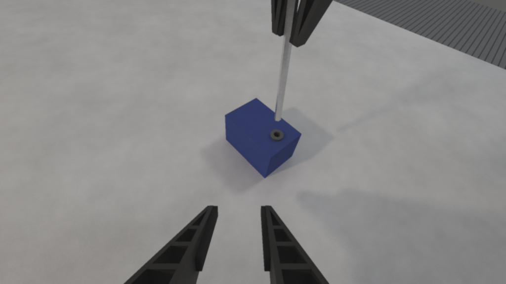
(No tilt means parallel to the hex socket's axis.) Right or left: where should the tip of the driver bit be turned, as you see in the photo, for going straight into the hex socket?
left
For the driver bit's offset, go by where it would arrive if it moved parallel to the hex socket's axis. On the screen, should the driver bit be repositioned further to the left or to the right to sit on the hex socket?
It should be repositioned further to the right.
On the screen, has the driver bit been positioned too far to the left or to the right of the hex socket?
It has been positioned too far to the left.
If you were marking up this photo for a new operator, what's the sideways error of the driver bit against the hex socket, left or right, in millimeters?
Left, 2.9 mm
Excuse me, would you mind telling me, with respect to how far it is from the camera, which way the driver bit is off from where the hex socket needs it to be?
Too near the camera
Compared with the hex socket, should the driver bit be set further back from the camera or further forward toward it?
Further back
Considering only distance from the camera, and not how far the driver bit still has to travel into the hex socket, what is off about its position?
It is too close to the camera
